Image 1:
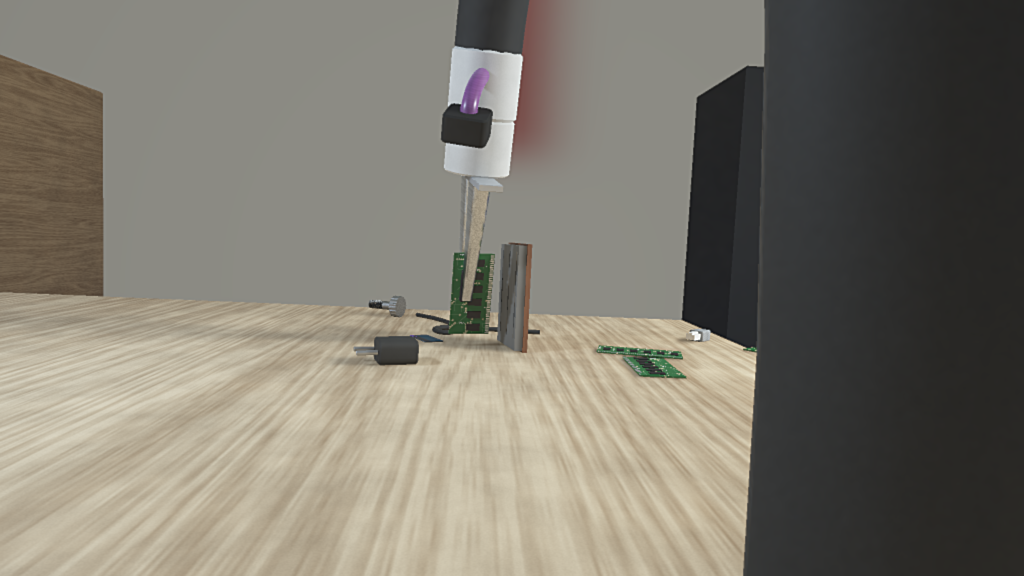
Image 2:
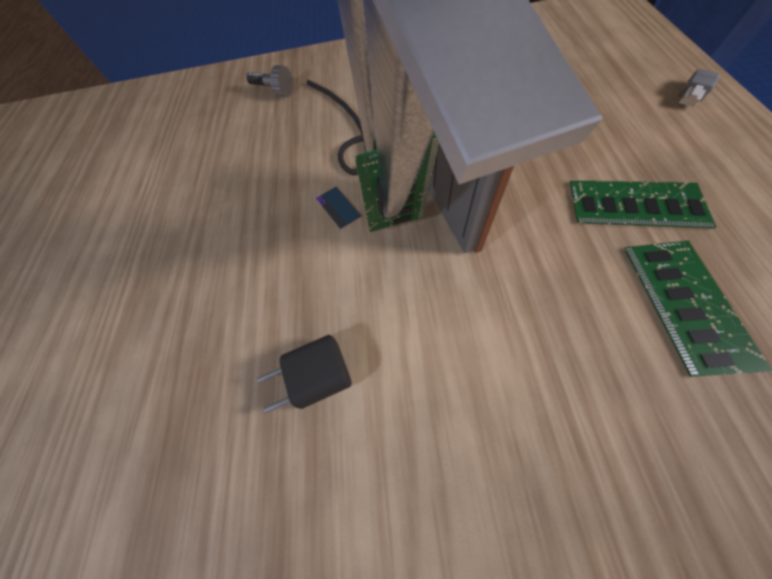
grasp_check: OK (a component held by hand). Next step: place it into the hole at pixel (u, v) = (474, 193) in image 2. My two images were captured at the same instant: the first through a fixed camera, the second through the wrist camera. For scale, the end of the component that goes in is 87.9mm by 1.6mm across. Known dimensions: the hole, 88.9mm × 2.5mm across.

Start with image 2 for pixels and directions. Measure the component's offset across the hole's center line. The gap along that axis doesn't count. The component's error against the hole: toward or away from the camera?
Away

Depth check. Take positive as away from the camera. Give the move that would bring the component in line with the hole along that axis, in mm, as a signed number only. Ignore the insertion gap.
-13

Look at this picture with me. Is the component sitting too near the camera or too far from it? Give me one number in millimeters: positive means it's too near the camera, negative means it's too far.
-13 mm

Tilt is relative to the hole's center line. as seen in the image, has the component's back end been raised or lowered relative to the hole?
it's been raised.

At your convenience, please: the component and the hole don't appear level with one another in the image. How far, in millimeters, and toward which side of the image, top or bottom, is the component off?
Toward the top, 13 mm

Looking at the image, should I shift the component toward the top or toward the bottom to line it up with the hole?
Shift it toward the bottom of the image.

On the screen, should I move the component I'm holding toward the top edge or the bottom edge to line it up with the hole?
bottom

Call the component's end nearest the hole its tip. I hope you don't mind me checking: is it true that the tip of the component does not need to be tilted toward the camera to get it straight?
Yes
